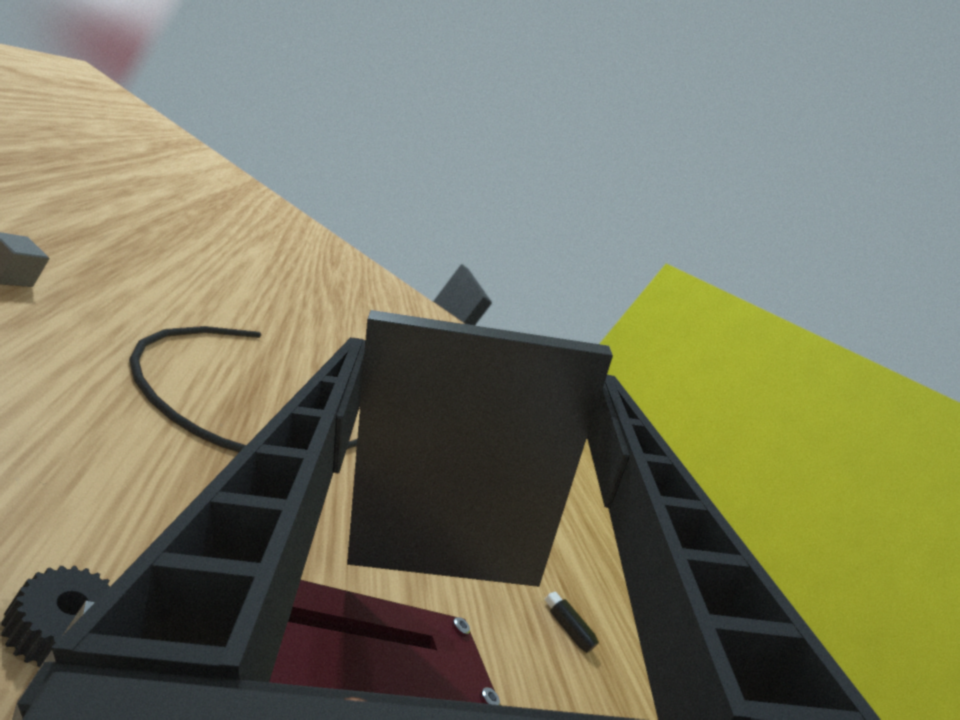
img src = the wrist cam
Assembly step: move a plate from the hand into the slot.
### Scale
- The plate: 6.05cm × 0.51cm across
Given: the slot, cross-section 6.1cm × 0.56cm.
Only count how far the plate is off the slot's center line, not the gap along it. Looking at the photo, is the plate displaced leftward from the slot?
No

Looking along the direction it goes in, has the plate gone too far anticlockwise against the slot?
No

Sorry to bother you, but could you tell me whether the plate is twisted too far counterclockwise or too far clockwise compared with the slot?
Clockwise

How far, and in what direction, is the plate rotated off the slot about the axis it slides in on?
20 degrees clockwise

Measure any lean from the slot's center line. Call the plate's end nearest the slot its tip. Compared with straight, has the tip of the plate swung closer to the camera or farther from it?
farther

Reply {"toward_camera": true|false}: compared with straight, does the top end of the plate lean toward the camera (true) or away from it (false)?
{"toward_camera": true}

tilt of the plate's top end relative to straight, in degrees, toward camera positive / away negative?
+25°

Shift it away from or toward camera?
Toward

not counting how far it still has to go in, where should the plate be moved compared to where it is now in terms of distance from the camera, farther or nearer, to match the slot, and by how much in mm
nearer, 21.3 mm

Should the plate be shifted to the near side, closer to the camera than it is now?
Yes

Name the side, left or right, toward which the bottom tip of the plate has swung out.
right
